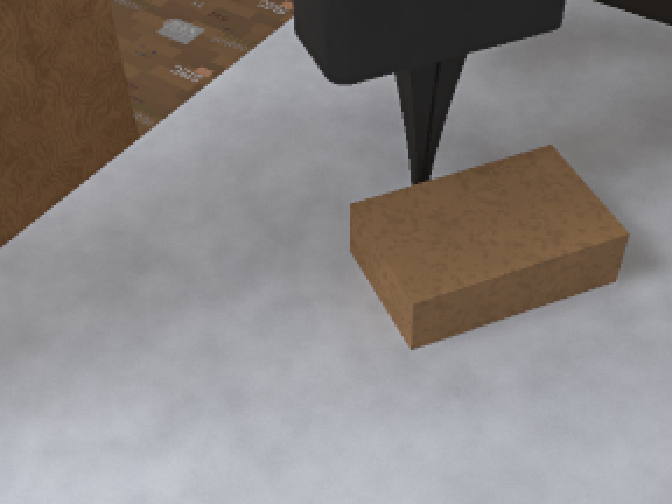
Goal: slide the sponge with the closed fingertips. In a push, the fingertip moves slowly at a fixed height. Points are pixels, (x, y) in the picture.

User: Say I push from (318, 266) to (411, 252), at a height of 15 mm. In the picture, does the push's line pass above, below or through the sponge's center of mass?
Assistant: Through it

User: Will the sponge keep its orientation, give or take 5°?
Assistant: Yes.
